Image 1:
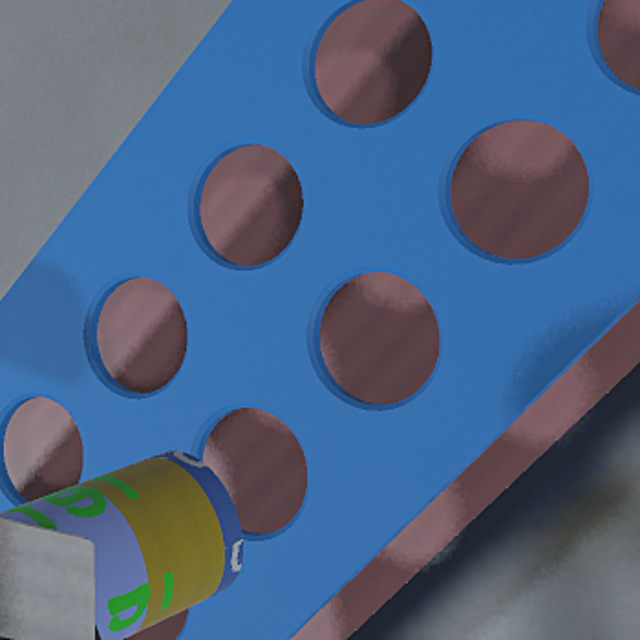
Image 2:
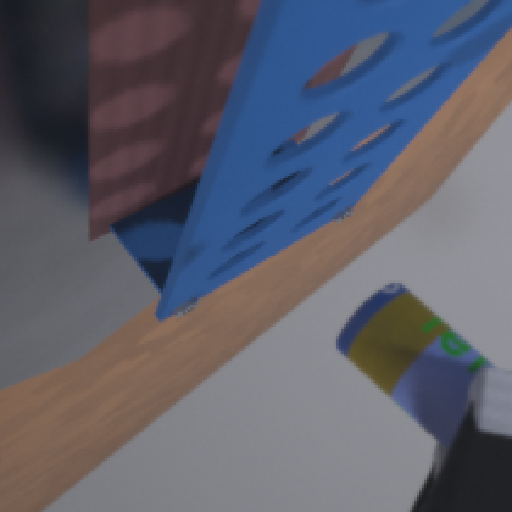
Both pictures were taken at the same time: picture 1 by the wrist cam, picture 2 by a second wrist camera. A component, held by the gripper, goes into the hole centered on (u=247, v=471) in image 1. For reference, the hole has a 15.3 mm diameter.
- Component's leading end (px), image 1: (192, 520)
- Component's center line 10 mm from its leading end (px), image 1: (116, 553)
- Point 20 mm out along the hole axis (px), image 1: (159, 489)
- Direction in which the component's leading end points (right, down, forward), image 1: [0.79, -0.15, 0.60]
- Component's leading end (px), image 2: (368, 314)
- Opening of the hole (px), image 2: (310, 140)
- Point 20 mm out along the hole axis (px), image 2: (384, 239)
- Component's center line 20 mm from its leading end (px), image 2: (458, 395)
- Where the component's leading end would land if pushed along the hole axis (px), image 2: (262, 173)
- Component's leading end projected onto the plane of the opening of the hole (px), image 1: (317, 489)
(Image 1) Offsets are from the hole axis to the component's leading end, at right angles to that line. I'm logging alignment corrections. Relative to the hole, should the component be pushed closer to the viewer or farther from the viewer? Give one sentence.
It should be pushed farther from the viewer.
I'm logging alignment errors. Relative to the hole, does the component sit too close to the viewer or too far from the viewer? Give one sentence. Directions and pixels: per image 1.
It sits too close to the viewer.
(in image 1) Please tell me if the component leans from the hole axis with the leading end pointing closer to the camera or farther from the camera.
Closer
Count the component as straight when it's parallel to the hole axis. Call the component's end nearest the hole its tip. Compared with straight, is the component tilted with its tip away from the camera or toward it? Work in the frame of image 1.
It's tilted with its tip toward the camera.
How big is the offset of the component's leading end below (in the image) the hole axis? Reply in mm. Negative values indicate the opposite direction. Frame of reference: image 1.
3.8
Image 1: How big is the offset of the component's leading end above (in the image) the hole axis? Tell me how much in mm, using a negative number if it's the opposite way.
-3.8
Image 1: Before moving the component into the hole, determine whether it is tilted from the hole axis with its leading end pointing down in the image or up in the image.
Up
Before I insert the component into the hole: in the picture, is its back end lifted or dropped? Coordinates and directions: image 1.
Dropped
